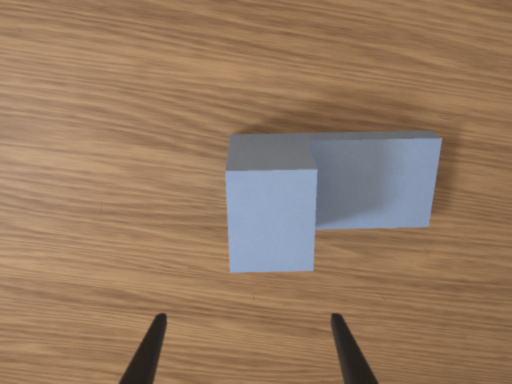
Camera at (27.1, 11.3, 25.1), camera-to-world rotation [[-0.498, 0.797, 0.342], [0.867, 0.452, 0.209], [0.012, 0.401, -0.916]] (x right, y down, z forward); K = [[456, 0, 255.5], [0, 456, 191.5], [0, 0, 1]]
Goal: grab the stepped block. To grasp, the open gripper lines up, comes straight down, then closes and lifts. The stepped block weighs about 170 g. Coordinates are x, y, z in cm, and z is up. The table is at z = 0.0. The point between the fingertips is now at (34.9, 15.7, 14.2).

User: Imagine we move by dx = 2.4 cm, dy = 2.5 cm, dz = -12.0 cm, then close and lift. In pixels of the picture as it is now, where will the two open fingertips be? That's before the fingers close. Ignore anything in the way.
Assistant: (223, 227) and (309, 227)

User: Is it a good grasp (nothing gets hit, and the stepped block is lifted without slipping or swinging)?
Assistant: Yes.

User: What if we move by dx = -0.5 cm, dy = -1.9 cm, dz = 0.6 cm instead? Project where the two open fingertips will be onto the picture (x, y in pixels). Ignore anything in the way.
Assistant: (108, 295) and (287, 295)

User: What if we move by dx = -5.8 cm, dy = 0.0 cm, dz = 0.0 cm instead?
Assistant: (266, 157) and (457, 158)

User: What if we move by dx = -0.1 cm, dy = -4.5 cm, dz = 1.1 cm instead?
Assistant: (1, 276) and (193, 276)

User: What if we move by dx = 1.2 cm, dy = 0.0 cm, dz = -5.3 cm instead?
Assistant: (175, 255) and (293, 255)

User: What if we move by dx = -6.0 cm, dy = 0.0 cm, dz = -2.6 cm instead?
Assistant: (265, 125) and (425, 126)

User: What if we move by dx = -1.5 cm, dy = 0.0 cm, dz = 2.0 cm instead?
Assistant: (179, 330) and (377, 329)

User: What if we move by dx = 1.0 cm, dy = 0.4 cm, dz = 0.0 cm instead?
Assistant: (162, 346) and (321, 346)
